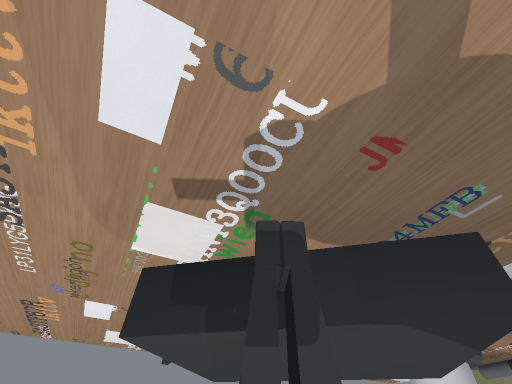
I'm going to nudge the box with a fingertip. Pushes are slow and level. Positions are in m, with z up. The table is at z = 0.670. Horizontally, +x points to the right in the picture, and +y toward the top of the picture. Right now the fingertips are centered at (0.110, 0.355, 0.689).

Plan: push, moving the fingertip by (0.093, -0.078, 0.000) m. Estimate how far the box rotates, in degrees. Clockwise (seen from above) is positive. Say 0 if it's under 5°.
29
